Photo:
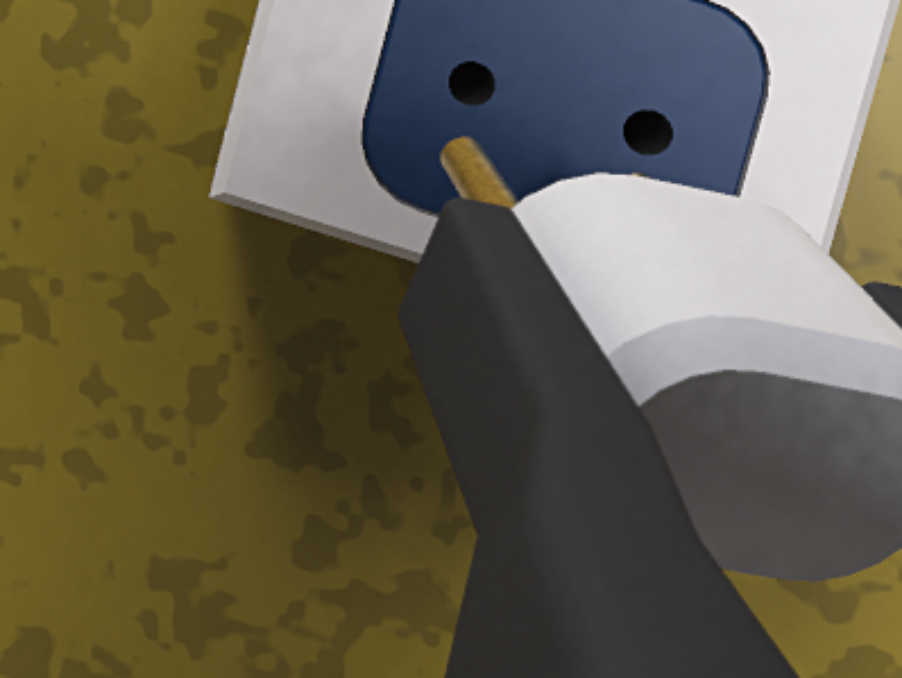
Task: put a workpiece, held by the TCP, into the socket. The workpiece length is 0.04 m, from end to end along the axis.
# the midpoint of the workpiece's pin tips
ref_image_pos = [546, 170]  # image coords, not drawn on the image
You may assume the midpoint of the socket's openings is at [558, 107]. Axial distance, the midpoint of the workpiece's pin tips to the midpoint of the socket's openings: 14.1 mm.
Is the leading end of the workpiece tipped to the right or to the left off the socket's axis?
left
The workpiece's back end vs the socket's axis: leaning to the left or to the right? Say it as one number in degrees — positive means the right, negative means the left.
+13.1
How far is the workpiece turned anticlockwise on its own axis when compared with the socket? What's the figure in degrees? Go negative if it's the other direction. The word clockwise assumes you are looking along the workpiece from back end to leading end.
-1.4
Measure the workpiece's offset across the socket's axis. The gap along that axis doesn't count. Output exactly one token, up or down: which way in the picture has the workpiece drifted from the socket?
down
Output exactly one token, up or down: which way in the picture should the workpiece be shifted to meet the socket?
up
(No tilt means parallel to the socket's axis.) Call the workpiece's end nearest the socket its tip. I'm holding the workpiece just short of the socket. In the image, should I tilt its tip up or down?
Down
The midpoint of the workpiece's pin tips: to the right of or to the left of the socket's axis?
left
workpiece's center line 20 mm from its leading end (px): [642, 301]
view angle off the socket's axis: 14.2 deg
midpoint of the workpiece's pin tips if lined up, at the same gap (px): [586, 131]
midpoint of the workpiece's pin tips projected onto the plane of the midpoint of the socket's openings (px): [522, 143]
